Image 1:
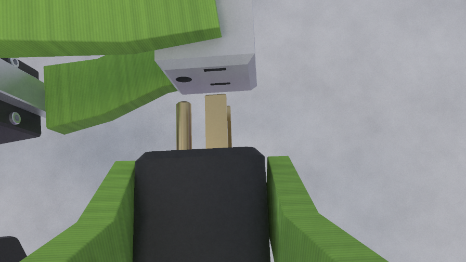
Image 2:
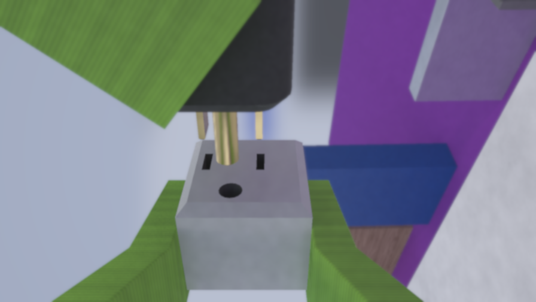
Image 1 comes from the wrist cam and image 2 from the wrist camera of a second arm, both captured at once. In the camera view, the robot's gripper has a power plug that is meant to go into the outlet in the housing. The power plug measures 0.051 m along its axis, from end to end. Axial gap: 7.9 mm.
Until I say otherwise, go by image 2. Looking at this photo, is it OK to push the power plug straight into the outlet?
Yes. It's lined up and straight, so guide it straight in.

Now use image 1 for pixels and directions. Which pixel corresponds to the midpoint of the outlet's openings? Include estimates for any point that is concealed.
(201, 78)

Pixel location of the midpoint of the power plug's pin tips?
(202, 101)

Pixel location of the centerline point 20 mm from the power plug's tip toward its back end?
(203, 165)

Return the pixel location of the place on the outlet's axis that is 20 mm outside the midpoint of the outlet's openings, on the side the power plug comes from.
(203, 139)

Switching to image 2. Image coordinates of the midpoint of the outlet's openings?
(232, 174)

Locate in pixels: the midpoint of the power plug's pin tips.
(229, 145)

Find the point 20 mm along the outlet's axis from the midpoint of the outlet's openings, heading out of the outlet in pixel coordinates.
(227, 94)

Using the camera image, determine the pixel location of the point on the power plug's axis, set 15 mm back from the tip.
(226, 81)

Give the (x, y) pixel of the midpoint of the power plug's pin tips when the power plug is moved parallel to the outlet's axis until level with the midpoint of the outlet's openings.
(231, 174)

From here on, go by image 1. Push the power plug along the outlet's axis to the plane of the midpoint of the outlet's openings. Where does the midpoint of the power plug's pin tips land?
(201, 78)

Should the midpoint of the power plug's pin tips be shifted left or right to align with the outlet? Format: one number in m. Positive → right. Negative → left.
0.000

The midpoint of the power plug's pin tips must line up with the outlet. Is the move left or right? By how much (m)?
0.000 m
